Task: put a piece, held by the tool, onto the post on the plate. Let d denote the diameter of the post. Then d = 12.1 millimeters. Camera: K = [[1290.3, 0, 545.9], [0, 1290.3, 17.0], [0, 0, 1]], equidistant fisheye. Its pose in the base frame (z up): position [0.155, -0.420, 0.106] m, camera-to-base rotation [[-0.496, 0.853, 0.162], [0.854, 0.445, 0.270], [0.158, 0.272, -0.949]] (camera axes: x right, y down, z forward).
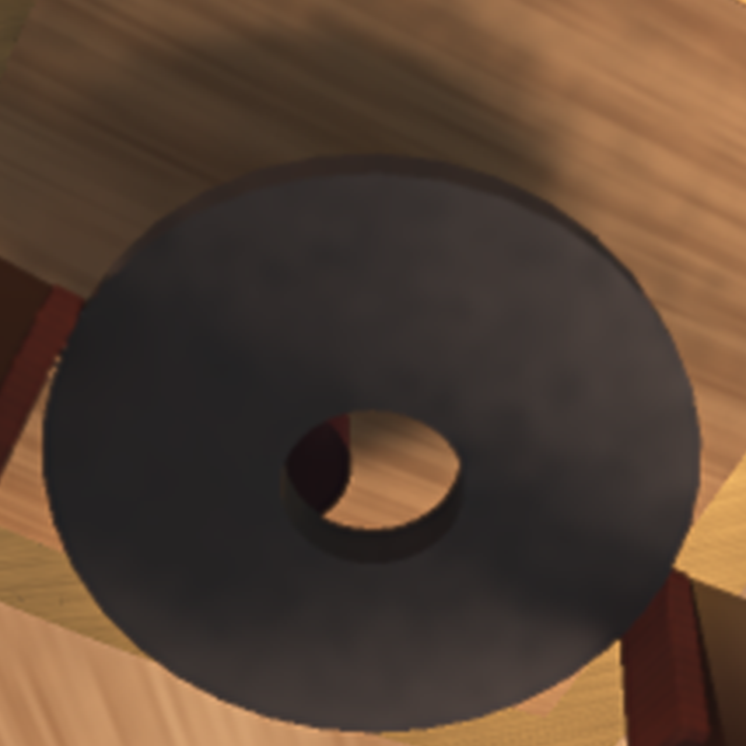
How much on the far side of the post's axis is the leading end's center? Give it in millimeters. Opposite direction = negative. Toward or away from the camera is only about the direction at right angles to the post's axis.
-4.0

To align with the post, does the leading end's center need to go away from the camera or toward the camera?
Away

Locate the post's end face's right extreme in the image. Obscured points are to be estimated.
(351, 468)

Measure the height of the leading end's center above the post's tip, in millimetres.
4.1 mm

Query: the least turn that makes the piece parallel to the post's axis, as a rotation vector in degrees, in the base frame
[-4, 3, 0]

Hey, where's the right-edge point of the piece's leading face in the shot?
(684, 452)

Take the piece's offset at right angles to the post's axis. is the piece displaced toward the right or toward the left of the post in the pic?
toward the right

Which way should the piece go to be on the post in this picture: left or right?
left

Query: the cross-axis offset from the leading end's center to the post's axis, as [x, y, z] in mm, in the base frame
[6.8, -4.9, 0.0]

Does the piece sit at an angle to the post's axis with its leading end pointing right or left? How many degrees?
Right, 2 deg

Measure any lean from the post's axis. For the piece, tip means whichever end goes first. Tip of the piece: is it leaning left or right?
Right.

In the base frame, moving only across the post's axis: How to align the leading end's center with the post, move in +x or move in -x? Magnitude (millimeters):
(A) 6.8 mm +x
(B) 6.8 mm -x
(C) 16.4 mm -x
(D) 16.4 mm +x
A

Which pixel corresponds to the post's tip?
(272, 467)

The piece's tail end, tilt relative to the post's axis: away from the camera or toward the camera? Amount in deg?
Toward, 5 deg

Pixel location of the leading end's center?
(371, 456)

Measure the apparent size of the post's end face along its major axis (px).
159 px

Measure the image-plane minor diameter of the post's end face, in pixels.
126 px

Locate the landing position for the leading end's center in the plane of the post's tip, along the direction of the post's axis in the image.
(369, 424)

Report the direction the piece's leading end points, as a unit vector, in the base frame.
[0.06, 0.06, -1.00]
